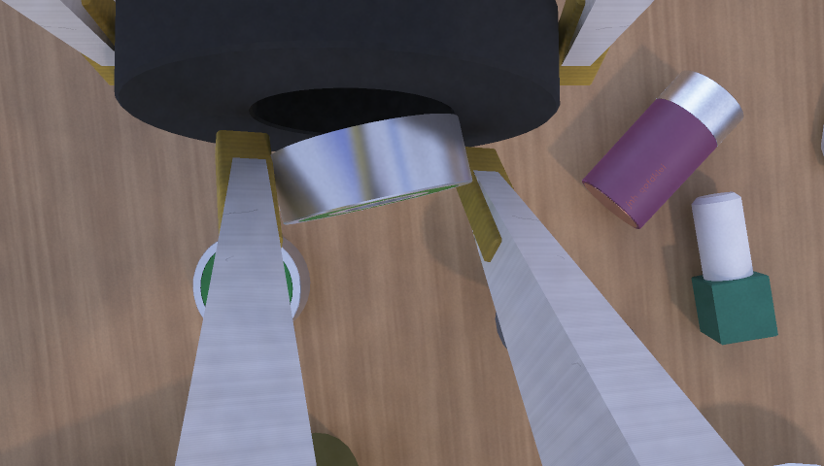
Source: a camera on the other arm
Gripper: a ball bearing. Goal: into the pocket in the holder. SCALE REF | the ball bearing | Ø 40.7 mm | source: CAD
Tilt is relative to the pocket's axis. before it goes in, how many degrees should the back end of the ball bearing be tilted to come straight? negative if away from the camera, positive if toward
+3.4°
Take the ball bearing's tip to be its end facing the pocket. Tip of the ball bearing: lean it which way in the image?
Right
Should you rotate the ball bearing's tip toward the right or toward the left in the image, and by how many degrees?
Toward the right, 12.8°
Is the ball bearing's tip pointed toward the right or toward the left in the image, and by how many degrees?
Toward the left, 12.8°
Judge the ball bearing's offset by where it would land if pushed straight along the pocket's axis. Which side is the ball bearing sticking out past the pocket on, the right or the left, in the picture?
right
